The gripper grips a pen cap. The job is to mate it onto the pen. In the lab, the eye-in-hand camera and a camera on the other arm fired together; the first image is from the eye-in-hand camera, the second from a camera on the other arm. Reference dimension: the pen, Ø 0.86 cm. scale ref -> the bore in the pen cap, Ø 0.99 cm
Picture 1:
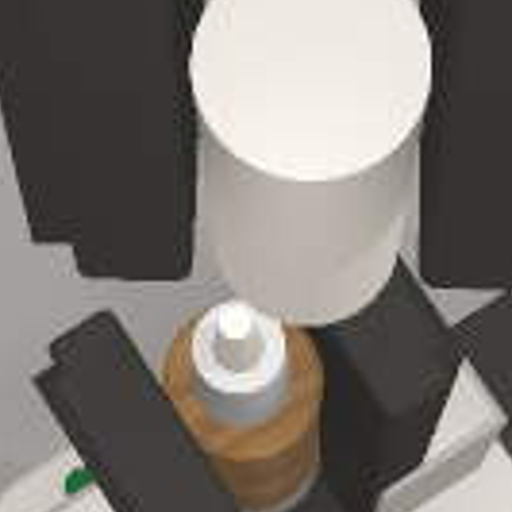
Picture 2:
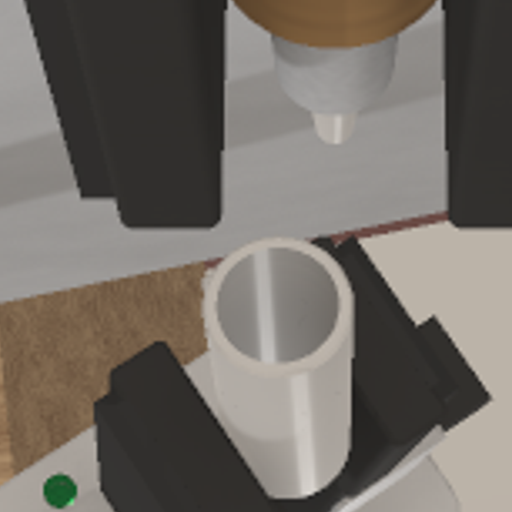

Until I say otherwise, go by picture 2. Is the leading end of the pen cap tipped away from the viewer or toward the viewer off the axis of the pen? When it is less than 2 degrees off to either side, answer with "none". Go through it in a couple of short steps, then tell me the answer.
Leading end at (277, 304)
30 mm back along its center line: (285, 415)
If it were straight, that would be at (285, 415)
The difference has a component of 0.0 px toward the viewer
At about 10.23 px/mm, that's 0.0 / 10.23 = 0.0 mm
Its rear end leans asin(0.0 / 30) = 0° that way
Final answer: none
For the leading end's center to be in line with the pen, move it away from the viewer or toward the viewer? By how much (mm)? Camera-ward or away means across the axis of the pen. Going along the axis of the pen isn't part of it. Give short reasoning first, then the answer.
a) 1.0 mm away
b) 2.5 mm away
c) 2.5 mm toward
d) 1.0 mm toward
Leading end at (277, 304), pen at (334, 126)
Gap along the axis ≈ 28.1 mm
Pushed straight on, it lands at (267, 162)
Its miss has a component of 33.5 px toward the viewer
Scale that way ≈ 13.31 px/mm
Offset = 33.5 / 13.31 = 2.5 mm
Final answer: b
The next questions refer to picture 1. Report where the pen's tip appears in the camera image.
(235, 323)
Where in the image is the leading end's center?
(306, 236)
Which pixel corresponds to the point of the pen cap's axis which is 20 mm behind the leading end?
(308, 156)
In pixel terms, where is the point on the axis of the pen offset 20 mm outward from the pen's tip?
(229, 266)
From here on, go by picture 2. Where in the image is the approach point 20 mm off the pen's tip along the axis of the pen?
(334, 236)
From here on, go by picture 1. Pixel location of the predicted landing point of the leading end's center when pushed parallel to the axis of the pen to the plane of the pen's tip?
(304, 320)
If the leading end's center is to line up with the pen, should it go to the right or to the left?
left
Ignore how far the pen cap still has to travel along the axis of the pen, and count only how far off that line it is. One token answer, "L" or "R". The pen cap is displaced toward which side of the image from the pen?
R
